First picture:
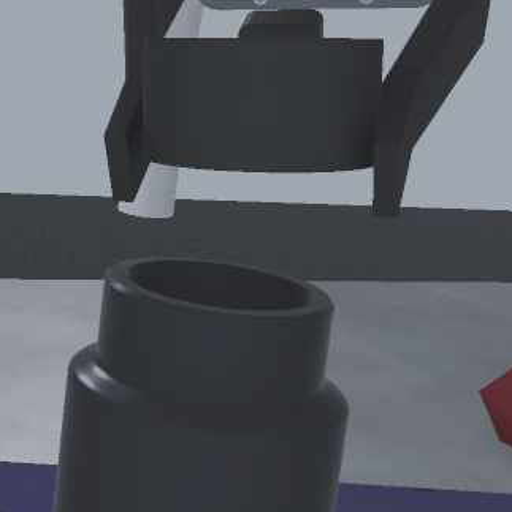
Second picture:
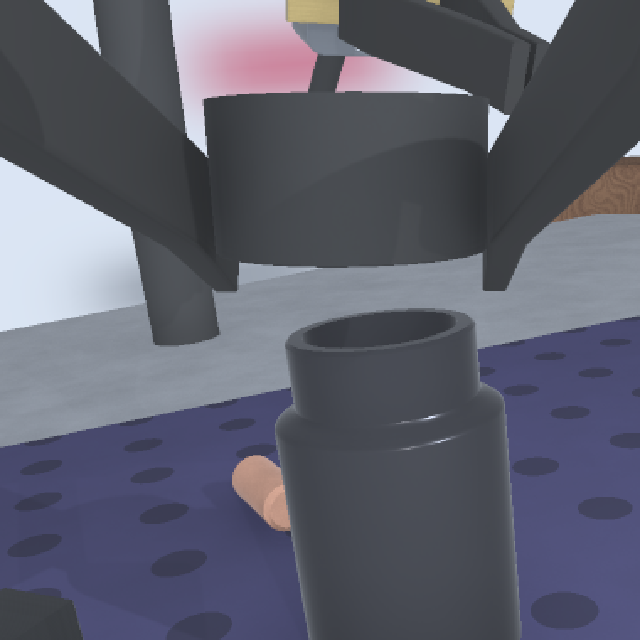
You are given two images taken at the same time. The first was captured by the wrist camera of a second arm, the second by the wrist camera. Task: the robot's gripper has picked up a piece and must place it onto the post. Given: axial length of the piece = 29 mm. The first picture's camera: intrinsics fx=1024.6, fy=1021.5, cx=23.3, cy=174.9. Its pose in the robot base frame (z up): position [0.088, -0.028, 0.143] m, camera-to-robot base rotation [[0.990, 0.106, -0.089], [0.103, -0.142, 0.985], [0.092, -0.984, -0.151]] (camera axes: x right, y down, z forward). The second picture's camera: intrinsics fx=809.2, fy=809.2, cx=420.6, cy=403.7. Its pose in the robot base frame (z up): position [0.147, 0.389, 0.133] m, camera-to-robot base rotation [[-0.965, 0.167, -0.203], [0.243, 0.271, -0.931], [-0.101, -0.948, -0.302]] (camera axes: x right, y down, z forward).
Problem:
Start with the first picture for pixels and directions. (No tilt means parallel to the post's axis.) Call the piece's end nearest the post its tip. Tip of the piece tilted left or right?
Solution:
Right
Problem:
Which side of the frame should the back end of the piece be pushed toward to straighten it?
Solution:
Right
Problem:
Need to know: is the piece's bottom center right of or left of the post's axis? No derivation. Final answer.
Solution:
right
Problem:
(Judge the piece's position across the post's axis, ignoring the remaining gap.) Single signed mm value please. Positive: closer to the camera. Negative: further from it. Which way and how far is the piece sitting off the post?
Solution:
-32.2
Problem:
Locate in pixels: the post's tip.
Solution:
[218, 283]
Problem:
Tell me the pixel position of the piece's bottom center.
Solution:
[257, 159]
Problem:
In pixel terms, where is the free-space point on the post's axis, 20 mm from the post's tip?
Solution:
[229, 192]
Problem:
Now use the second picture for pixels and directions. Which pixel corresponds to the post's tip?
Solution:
[379, 328]
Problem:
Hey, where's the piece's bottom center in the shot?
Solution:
[352, 248]
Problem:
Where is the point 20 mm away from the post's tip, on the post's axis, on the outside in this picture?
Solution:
[370, 248]
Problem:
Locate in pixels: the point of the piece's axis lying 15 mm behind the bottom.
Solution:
[350, 173]
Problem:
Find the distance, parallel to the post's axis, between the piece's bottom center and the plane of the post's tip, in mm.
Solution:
24.0 mm
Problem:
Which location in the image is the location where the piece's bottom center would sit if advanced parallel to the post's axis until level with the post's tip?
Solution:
[366, 360]
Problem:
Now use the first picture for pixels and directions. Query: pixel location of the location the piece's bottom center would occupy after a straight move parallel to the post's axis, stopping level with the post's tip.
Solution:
[244, 256]
